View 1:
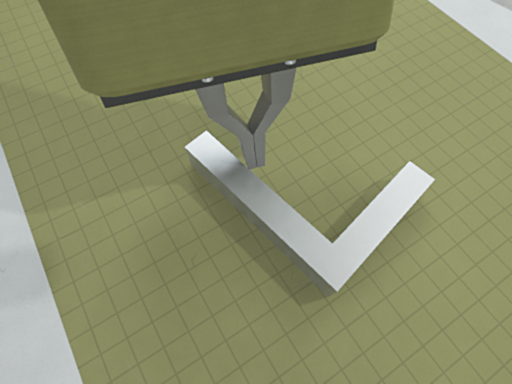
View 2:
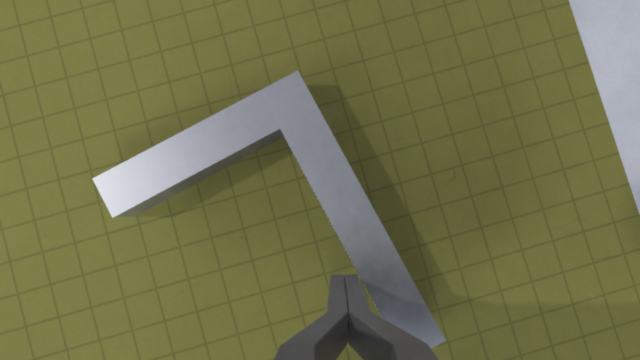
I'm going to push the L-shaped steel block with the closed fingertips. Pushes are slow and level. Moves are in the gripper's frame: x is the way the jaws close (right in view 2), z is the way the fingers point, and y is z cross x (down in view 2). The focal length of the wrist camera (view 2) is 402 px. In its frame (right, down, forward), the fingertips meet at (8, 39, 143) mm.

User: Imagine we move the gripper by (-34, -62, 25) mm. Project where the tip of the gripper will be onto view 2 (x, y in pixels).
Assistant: (248, 104)

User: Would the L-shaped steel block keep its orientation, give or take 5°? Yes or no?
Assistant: Yes
